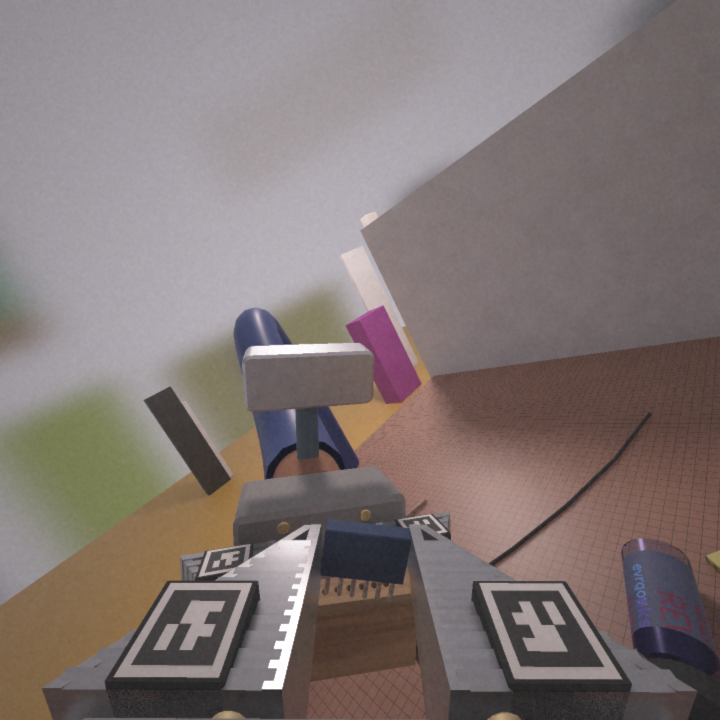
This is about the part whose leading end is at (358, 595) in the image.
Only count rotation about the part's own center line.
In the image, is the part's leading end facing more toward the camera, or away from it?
away
